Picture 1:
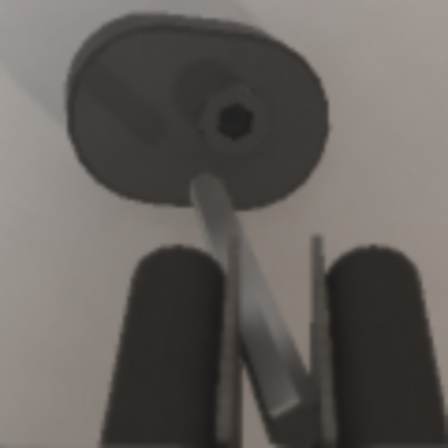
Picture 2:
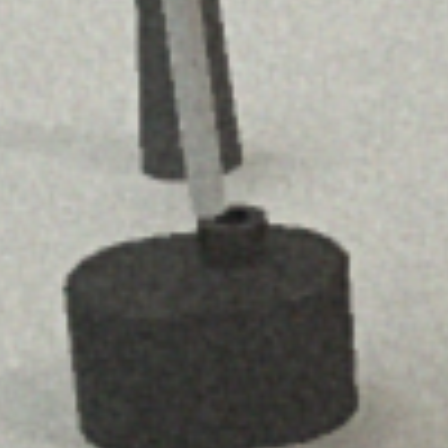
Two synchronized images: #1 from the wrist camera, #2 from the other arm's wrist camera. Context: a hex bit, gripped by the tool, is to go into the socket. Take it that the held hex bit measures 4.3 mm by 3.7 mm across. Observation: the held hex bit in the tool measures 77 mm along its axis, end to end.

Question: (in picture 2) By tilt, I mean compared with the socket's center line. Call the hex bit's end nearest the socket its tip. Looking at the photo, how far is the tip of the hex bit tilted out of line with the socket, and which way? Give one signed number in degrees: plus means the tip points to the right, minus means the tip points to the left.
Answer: 2°

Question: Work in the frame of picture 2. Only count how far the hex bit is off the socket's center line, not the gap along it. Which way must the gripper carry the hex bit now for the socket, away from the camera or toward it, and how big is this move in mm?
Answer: Away from the camera, 8.3 mm.

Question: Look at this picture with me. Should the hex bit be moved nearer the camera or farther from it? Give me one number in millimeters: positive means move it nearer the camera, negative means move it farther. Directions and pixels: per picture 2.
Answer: -8.3 mm

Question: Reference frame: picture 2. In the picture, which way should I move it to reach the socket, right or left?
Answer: right

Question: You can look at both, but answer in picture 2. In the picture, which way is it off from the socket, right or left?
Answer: left
